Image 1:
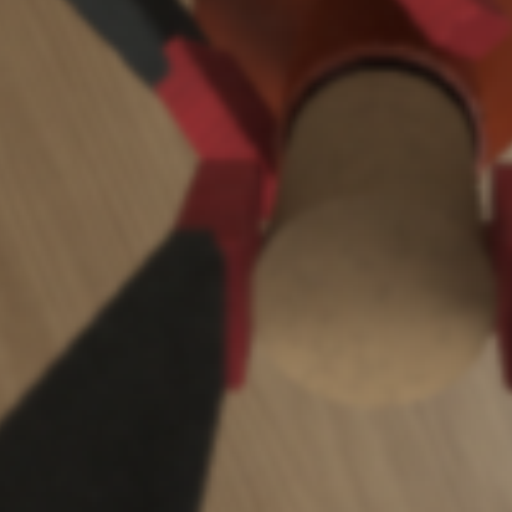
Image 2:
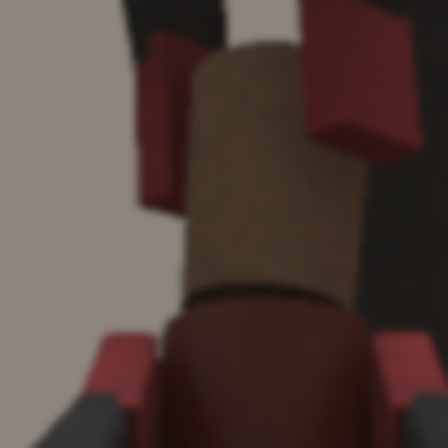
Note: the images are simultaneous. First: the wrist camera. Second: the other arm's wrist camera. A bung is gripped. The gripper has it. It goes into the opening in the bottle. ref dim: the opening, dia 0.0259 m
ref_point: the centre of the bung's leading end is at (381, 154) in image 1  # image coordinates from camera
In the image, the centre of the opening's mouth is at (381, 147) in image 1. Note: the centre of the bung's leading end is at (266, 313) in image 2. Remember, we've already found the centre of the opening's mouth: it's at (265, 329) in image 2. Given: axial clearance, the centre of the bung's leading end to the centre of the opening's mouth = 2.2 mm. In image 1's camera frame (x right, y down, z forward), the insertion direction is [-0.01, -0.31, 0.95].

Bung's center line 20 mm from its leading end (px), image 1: (377, 230)
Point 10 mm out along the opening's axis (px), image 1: (380, 177)
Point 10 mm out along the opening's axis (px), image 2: (265, 260)
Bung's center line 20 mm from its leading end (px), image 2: (275, 184)
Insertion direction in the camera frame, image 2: [0.00, 0.94, -0.35]
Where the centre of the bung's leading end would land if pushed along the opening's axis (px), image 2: (266, 329)
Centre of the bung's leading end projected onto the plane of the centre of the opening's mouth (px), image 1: (381, 148)
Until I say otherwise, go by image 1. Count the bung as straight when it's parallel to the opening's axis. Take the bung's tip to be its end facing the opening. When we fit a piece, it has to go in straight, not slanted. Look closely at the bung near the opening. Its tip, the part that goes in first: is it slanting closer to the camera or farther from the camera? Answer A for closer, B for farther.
A
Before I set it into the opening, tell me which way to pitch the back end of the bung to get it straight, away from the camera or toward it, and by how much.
Toward the camera by 5°
